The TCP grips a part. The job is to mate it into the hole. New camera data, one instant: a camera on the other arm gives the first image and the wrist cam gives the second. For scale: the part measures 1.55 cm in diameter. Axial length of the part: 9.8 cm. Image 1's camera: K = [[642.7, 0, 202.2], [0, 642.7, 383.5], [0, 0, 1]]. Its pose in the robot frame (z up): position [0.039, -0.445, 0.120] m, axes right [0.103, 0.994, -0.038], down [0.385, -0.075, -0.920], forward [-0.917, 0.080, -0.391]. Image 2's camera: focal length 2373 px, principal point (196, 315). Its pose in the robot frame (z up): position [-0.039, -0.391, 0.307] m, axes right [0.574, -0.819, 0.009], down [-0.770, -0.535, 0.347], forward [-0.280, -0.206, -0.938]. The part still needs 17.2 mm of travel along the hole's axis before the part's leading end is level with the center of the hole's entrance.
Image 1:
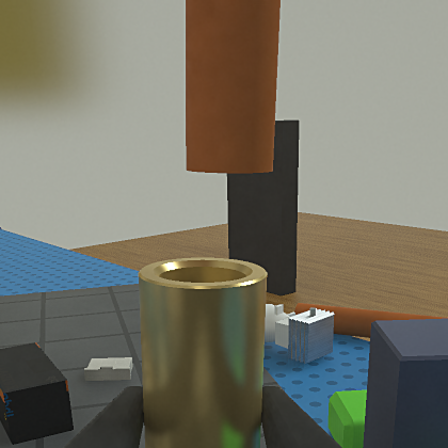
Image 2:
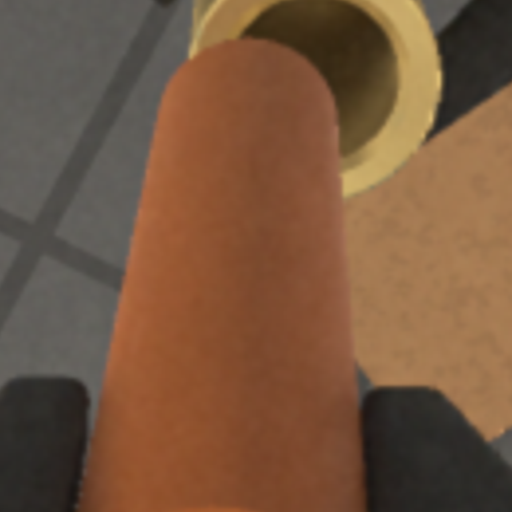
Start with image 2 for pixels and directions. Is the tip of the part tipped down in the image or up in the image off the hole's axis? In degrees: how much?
0 degrees

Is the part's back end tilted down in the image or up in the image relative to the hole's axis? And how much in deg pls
0 degrees

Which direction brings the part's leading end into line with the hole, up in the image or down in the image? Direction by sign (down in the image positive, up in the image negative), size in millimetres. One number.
0.2

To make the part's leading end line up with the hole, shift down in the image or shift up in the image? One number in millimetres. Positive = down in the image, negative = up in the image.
0.2
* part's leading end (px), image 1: (229, 170)
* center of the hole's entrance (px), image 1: (202, 270)
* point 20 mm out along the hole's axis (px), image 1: (202, 154)
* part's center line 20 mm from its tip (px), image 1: (232, 44)
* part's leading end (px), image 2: (247, 126)
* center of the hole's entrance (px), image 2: (313, 82)
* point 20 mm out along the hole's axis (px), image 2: (319, 137)
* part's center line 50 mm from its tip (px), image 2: (235, 320)
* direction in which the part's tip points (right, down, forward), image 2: [0.04, -0.33, 0.94]
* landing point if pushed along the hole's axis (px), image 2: (247, 80)
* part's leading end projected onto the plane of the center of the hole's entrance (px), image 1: (227, 265)

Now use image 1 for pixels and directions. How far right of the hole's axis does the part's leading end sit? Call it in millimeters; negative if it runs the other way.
4.7

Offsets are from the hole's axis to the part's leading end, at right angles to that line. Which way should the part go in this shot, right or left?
It should go left.
